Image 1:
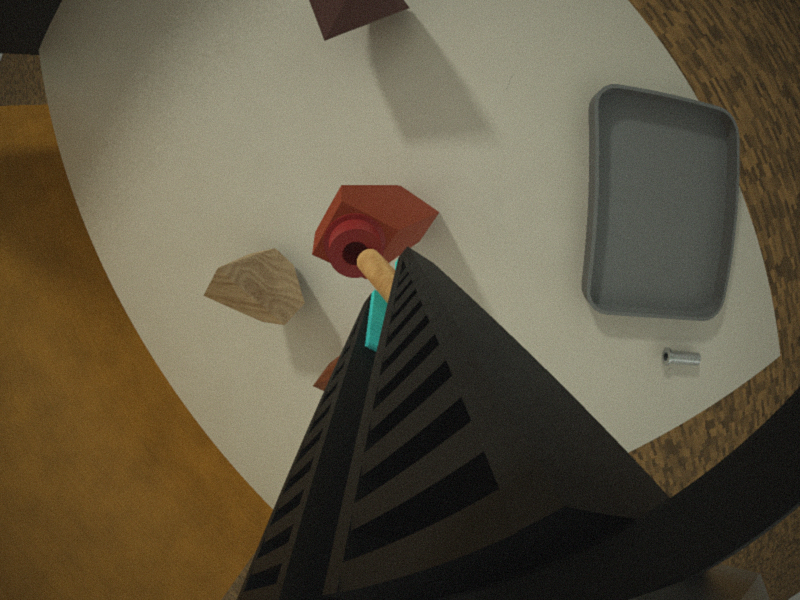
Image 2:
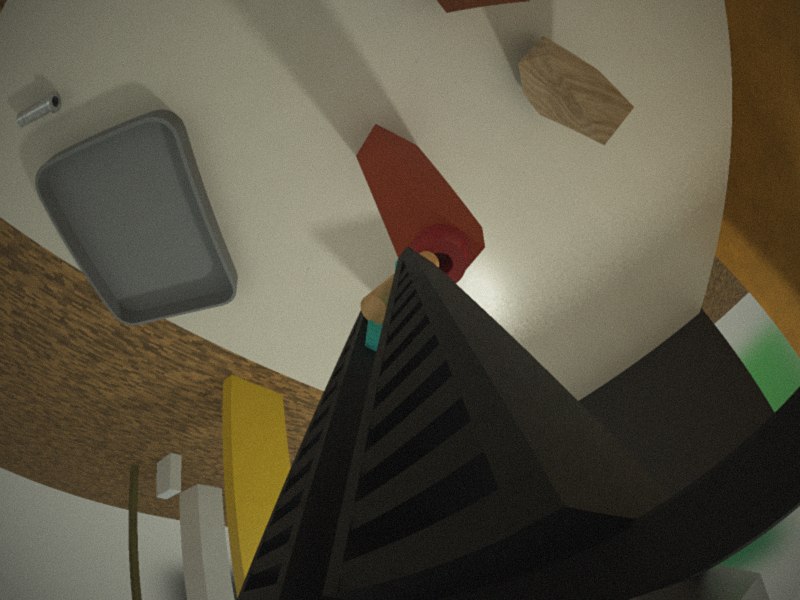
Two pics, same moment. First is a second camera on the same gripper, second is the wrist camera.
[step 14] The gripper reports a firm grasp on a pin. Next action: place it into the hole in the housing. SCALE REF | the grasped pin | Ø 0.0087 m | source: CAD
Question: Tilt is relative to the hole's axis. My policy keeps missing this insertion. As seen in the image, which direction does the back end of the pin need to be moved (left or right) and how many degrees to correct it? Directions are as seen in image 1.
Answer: Left, 18 degrees
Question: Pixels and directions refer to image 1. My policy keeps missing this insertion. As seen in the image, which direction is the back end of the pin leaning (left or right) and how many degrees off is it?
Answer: Right, 18 degrees
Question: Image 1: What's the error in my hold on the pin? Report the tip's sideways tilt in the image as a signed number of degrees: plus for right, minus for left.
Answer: -18°
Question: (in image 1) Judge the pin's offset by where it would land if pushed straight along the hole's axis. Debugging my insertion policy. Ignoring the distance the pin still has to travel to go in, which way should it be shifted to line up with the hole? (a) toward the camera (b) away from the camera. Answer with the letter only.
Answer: a
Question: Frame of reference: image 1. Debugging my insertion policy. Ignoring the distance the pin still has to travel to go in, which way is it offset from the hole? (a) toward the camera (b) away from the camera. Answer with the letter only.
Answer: b
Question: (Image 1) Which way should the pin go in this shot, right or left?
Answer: It should go left.
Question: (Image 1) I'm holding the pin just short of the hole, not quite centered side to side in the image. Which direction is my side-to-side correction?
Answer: Leftward.
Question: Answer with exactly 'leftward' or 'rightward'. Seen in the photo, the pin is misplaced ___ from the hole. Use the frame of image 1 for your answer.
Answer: rightward
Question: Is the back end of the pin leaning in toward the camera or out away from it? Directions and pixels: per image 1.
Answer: away
